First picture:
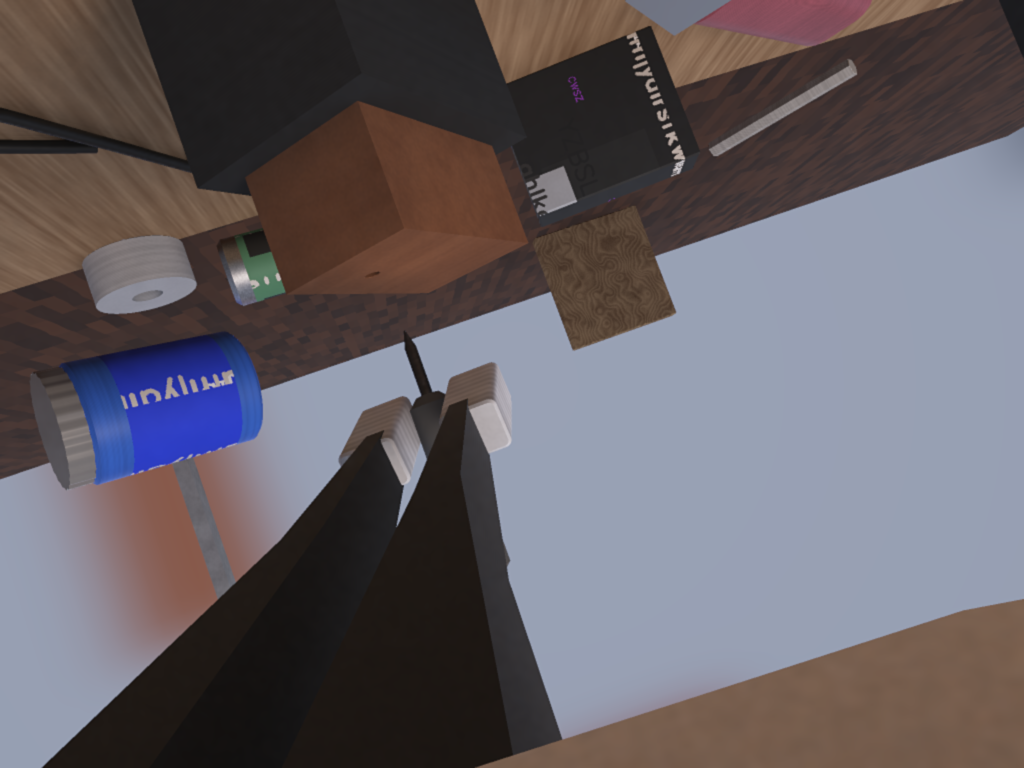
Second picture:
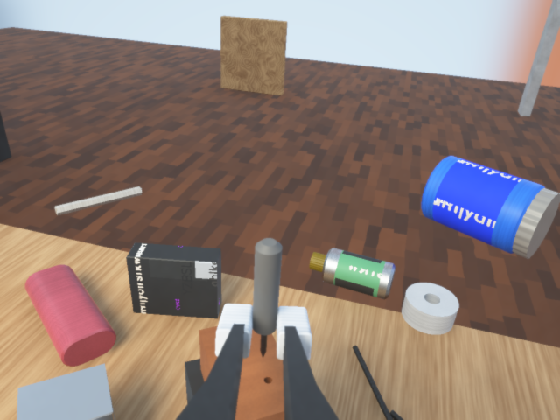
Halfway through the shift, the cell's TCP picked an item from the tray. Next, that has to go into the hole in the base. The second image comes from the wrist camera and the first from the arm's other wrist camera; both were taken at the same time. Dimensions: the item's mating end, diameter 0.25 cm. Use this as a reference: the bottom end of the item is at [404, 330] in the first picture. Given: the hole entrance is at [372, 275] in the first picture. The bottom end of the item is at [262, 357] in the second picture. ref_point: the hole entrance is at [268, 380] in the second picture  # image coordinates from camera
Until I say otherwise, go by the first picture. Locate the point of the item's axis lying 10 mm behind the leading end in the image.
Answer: [420, 376]
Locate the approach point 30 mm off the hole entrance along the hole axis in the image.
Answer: [421, 411]
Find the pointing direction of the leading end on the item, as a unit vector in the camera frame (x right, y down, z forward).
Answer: [-0.34, -0.94, 0.07]
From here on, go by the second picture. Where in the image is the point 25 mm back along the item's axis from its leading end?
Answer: [265, 307]
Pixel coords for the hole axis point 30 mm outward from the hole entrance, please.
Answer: [271, 323]
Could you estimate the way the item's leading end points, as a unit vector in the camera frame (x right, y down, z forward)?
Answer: [-0.06, 0.87, 0.49]
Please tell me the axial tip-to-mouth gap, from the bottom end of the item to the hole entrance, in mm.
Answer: 13.4
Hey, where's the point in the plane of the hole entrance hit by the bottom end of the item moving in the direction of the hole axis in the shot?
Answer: [261, 381]
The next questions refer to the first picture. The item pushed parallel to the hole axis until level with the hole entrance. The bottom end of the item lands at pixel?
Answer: [382, 269]
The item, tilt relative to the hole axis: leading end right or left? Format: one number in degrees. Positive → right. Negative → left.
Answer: 0
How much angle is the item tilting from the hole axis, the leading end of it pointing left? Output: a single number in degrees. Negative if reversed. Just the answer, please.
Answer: 0
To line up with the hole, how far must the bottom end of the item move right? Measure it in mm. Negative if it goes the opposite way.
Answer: -2.3
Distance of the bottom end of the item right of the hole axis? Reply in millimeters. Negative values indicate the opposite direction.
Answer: 2.3
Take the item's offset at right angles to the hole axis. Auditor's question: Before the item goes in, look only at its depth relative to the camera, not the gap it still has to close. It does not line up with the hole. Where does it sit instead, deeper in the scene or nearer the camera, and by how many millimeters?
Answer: Nearer the camera, 1.4 mm
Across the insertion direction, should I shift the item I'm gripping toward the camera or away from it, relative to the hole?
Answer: I should shift it away from the camera.
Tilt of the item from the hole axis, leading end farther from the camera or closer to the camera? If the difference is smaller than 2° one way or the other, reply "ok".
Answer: ok
